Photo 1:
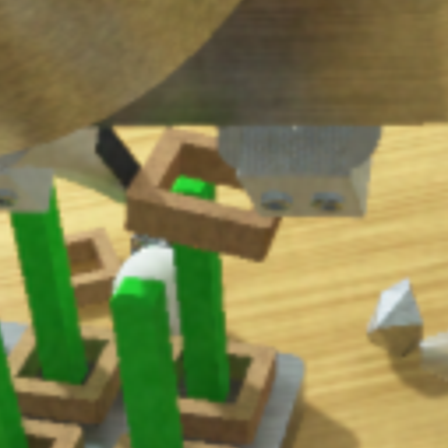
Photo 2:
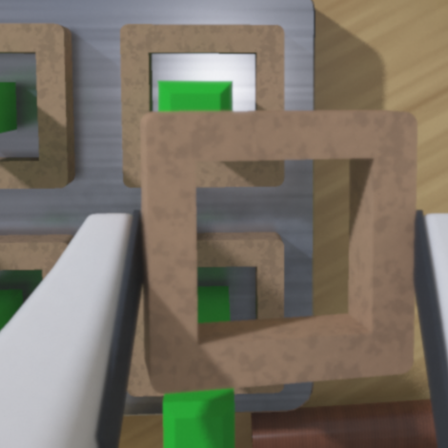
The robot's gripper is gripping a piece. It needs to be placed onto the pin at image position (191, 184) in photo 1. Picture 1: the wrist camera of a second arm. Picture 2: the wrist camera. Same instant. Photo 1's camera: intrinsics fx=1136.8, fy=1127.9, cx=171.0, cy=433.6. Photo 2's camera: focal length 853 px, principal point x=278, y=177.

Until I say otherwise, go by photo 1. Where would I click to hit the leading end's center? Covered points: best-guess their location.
x=211, y=209

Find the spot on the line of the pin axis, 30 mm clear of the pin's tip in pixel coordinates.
x=179, y=46

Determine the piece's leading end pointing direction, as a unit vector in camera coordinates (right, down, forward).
[-0.07, 0.71, 0.70]

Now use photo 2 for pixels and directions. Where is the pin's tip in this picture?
x=195, y=118

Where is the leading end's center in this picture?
x=269, y=237

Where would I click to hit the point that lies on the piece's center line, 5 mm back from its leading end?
x=280, y=245

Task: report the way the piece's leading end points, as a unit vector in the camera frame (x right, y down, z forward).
[-0.23, -0.10, 0.97]

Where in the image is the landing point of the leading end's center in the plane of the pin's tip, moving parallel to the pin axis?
x=268, y=233

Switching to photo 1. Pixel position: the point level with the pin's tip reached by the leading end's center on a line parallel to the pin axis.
x=212, y=220

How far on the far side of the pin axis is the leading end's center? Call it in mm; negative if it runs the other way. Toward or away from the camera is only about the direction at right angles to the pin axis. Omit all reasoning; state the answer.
-14.8

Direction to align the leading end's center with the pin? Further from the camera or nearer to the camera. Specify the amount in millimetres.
14.8 mm further

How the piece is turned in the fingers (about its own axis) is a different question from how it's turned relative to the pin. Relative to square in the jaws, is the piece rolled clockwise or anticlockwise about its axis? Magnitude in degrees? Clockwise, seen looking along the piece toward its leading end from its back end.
0°

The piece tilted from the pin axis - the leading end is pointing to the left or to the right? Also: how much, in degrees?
9° left

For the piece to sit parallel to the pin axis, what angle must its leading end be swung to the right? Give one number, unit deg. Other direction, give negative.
9

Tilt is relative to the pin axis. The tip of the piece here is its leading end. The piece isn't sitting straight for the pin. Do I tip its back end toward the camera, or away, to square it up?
Away

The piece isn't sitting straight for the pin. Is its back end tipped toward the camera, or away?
Toward

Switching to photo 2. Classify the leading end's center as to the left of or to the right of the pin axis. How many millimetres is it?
8.1 mm right

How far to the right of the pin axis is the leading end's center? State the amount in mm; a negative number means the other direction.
8.1

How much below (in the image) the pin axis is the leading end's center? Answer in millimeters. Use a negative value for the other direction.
13.0

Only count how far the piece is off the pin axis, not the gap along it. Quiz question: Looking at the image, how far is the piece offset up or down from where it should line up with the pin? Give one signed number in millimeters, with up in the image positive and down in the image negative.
-13.0 mm
